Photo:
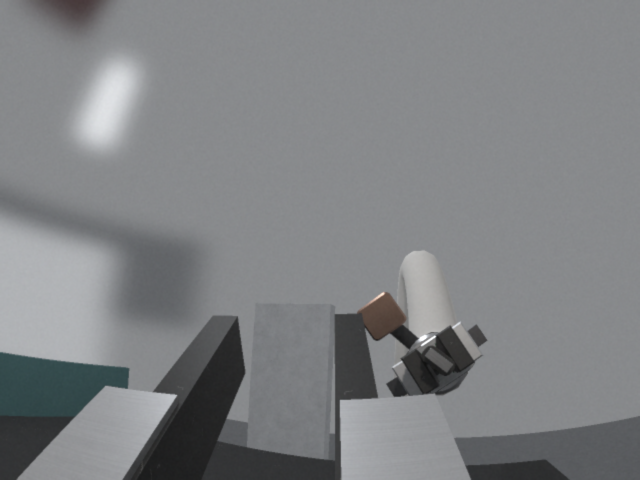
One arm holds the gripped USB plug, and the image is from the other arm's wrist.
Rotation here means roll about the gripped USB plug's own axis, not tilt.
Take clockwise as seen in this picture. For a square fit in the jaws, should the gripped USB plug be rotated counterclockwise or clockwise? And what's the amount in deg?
clockwise, 19°
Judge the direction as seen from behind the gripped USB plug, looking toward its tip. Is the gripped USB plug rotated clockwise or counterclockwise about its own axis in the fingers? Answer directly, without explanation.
clockwise
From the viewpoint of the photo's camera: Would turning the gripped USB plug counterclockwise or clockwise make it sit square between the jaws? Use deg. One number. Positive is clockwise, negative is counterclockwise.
19
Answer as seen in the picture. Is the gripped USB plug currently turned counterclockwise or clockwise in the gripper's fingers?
counterclockwise
